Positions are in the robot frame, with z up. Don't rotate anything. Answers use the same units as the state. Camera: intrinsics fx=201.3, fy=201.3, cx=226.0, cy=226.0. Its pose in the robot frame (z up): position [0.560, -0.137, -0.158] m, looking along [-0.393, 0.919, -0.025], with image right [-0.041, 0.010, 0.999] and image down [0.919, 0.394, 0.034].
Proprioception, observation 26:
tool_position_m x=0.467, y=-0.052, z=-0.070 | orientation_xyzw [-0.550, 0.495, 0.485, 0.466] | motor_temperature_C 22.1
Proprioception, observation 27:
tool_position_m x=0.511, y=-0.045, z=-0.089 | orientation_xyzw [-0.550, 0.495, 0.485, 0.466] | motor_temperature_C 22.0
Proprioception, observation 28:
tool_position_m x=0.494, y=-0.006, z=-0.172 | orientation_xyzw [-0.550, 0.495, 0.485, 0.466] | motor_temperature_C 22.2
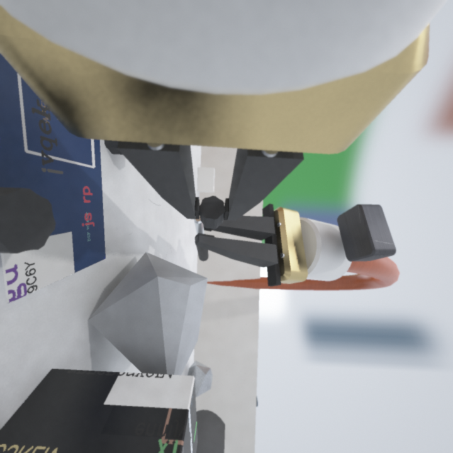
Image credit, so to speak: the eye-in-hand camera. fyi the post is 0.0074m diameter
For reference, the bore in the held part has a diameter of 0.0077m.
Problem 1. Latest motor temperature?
22.2 C

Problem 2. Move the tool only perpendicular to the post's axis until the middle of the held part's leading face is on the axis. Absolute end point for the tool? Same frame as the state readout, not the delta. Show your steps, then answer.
Now at x=0.494, y=-0.006, z=-0.172
Move by x=-0.002, y=-0.001, z=-0.011
x: 0.494 - 0.002 = 0.492
y: -0.006 - 0.001 = -0.007
z: -0.172 - 0.011 = -0.183
So: x=0.492, y=-0.007, z=-0.183

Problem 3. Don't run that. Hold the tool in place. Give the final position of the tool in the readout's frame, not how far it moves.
x=0.494, y=-0.006, z=-0.172

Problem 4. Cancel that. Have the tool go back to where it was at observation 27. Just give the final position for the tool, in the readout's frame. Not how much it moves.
x=0.511, y=-0.045, z=-0.089
